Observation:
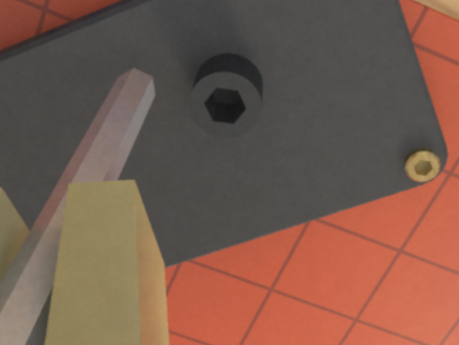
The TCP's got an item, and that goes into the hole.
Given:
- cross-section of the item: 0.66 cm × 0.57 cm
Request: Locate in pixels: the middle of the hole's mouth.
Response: (225, 106)

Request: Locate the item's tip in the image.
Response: (137, 85)

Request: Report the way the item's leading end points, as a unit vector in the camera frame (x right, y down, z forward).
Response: [0.07, -0.51, 0.86]

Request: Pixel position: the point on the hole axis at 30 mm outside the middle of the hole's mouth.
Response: (207, 199)

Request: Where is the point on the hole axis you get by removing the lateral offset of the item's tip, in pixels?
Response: (223, 114)

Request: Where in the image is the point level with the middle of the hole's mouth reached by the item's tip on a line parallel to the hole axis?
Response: (140, 77)

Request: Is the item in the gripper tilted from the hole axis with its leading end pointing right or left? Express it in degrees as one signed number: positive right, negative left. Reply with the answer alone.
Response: 1

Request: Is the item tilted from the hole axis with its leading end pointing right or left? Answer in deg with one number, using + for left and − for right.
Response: -1

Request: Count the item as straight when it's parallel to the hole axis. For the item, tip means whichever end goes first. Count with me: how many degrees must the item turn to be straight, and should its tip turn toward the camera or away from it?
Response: 4 degrees, away from the camera.

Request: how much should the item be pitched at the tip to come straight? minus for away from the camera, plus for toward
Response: -4°

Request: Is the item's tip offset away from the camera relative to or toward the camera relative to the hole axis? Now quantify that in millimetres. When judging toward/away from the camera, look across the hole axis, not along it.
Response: Toward, 0.1 mm

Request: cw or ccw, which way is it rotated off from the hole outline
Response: cw

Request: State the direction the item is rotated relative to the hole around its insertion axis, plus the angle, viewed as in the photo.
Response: clockwise, 19°
